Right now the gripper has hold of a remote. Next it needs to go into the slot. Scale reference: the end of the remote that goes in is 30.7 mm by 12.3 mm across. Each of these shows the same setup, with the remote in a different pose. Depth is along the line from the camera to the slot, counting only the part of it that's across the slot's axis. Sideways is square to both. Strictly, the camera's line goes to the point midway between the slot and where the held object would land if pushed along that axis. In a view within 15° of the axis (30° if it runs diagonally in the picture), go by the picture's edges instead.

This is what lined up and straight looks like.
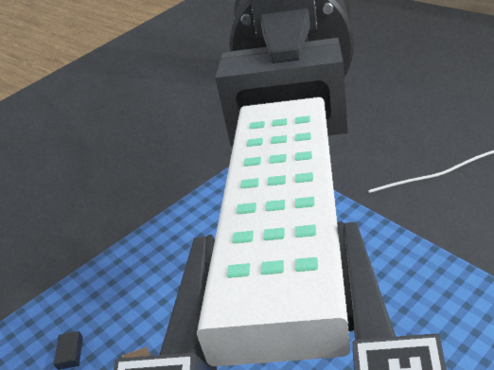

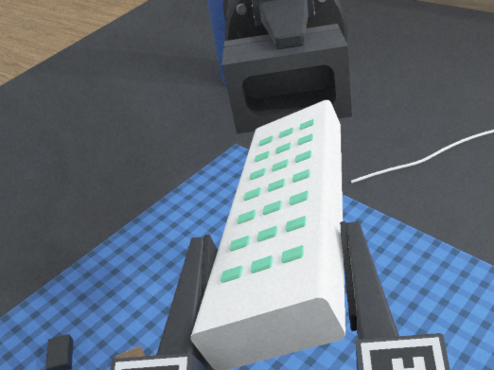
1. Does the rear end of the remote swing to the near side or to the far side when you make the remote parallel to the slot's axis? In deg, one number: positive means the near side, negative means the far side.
-5
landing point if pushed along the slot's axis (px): (293, 109)

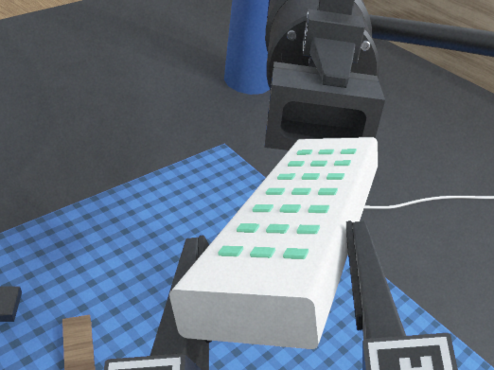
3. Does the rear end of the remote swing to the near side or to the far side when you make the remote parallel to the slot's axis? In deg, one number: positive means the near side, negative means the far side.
-12
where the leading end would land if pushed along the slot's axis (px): (331, 119)

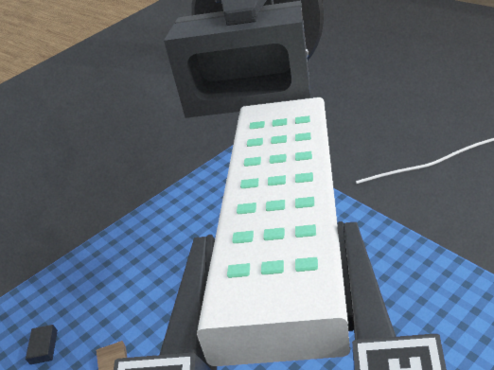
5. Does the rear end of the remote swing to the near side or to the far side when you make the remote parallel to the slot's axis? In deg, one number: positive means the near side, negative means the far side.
0
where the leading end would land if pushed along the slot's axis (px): (283, 114)

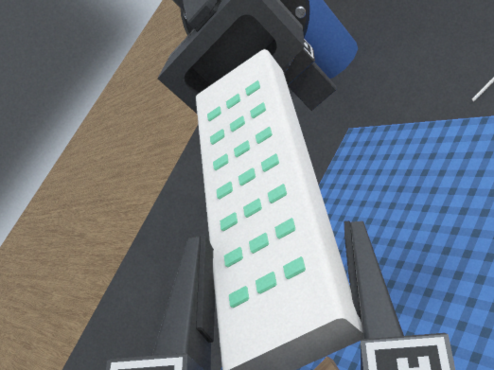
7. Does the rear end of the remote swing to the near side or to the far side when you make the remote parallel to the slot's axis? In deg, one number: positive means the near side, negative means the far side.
+9
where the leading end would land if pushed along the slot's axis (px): (241, 73)

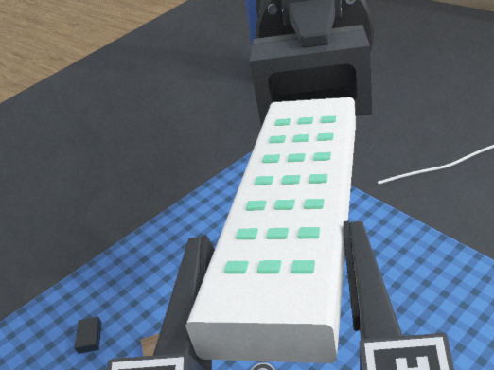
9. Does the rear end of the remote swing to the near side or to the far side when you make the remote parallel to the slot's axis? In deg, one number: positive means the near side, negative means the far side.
0
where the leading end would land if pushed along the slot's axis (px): (310, 87)

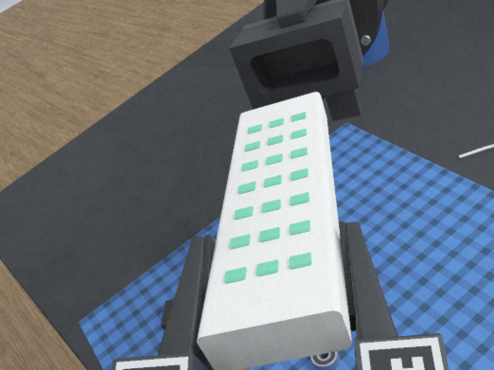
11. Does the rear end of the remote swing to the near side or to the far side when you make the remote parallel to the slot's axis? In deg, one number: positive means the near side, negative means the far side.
-6
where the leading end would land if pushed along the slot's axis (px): (298, 80)

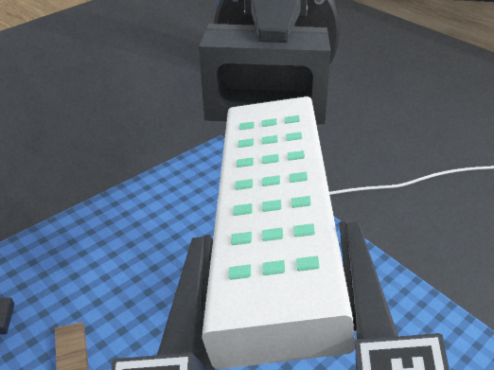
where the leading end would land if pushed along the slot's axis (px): (272, 105)
